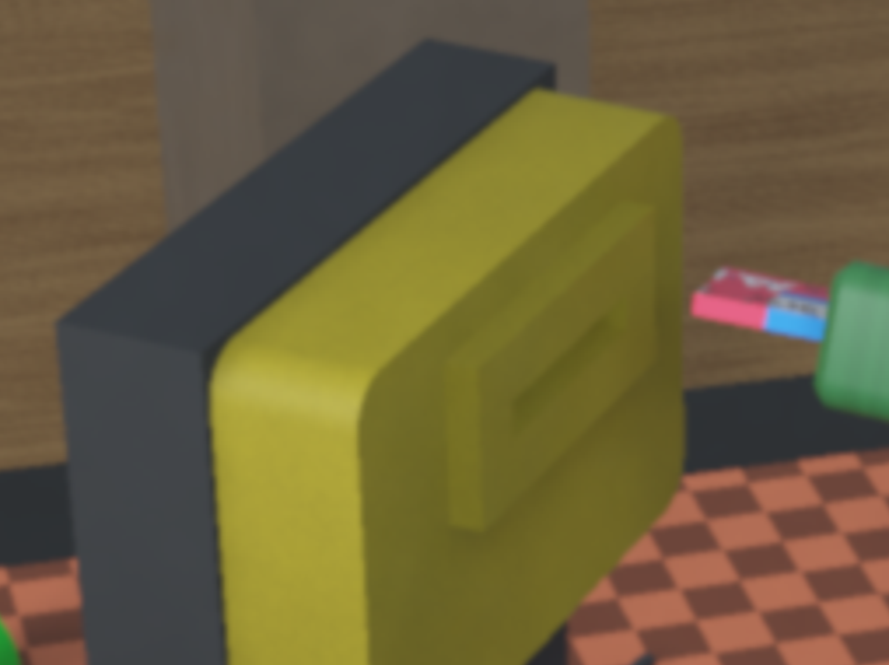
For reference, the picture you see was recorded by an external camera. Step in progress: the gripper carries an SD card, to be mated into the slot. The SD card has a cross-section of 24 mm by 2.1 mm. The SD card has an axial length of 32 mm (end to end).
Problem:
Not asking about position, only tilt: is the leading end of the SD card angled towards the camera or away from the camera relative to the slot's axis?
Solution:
Towards
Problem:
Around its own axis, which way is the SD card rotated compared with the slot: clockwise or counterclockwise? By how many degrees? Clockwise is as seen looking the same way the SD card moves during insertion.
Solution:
21 degrees clockwise
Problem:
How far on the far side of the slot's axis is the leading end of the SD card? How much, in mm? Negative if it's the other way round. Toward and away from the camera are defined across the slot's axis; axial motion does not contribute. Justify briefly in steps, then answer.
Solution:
Leading end at [707, 289], slot at [571, 364]
Gap along the axis ≈ 9.9 mm
Pushed straight in, it lands at [618, 271]
Its miss has a component of 27.2 px away from the camera
Scale that way ≈ 3.91 px/mm
Offset = 27.2 / 3.91 = 7.0 mm
Final answer: 7.0
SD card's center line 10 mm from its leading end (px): [804, 309]
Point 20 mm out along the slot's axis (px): [754, 404]
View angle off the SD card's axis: 85 degrees
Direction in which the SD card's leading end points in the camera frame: [-0.98, -0.20, -0.01]
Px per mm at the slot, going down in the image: 10.0
